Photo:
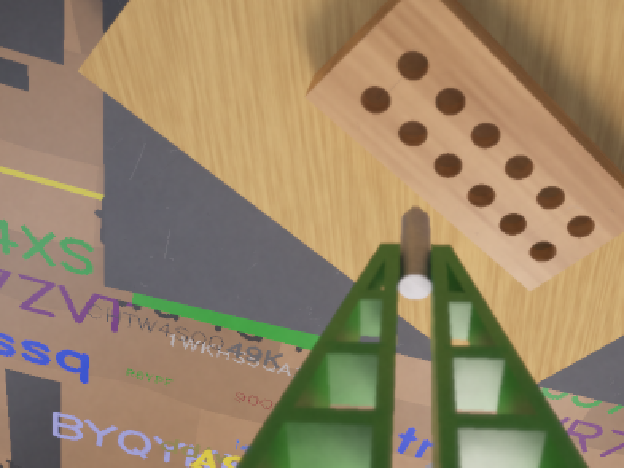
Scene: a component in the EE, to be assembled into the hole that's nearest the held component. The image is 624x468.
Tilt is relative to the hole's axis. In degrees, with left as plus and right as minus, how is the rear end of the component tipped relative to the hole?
-3°
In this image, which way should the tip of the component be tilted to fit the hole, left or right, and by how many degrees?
Right, 3 degrees
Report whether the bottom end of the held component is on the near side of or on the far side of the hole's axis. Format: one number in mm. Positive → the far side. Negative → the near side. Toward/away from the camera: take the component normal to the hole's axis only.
2
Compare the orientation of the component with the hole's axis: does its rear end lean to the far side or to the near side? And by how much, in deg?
0°
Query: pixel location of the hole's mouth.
x=412, y=133
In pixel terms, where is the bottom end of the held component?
x=415, y=210
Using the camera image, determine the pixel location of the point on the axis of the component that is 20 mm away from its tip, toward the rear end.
x=415, y=258
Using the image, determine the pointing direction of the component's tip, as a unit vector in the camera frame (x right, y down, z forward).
[0.03, -0.58, 0.82]
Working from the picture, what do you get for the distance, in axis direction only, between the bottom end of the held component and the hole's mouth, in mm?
38
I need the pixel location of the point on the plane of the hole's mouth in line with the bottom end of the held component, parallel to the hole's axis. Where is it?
x=421, y=140
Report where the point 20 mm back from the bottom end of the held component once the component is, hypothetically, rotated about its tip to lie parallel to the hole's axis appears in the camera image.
x=411, y=258
